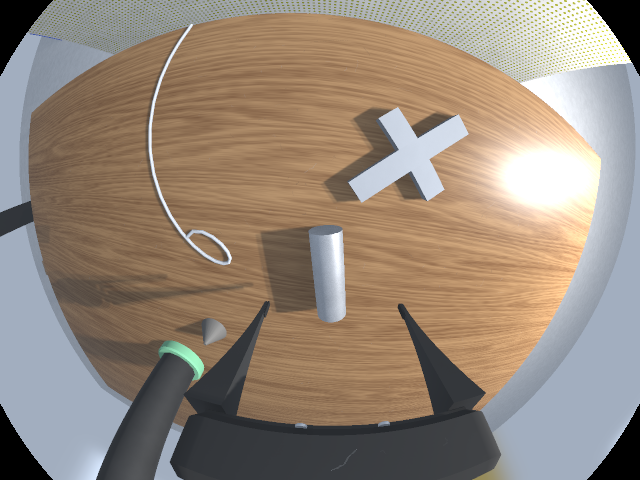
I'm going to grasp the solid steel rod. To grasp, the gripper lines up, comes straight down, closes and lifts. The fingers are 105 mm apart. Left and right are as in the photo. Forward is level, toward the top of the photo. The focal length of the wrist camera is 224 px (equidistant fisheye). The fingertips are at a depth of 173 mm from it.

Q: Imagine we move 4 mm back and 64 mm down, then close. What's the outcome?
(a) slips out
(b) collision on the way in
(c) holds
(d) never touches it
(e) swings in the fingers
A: c
